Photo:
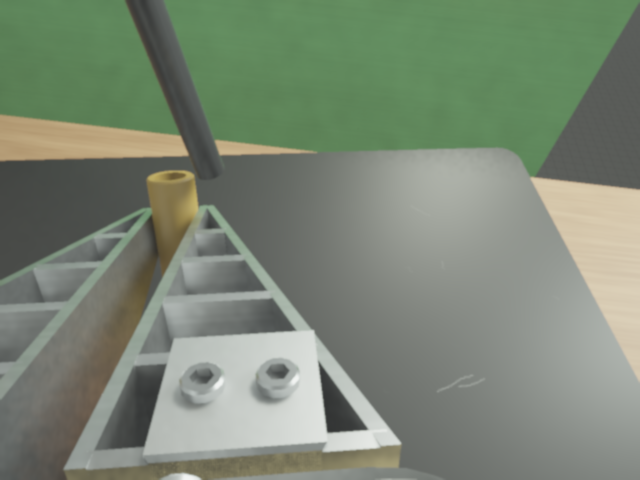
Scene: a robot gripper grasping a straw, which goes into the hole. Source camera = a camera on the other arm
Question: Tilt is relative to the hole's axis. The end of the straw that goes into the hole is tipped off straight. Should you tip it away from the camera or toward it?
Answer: toward

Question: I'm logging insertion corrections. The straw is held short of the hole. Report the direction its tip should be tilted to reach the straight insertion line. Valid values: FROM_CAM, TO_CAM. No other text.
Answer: TO_CAM

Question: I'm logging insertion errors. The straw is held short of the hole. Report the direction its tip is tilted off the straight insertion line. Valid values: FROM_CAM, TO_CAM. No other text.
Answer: FROM_CAM

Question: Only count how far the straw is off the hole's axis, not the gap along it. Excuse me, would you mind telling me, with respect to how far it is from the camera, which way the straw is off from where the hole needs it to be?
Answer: Too near the camera

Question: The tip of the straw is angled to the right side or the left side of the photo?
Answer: It is angled to the right side.

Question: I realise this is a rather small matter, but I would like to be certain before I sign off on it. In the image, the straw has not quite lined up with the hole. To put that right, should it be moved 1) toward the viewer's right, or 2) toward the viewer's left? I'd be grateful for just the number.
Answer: 2
